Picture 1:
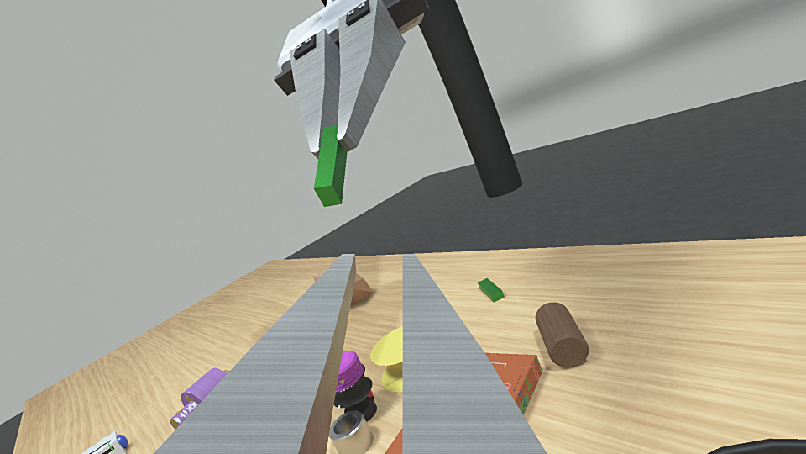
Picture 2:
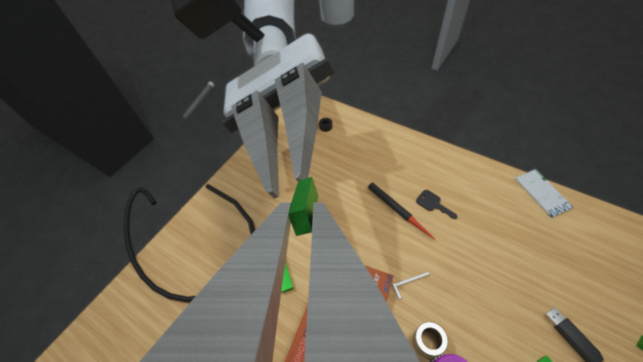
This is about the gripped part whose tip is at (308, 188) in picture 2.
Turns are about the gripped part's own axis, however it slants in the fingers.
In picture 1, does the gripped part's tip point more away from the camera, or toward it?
Toward
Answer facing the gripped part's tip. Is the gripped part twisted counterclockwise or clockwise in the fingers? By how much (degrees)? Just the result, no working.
Clockwise, 16.7 degrees
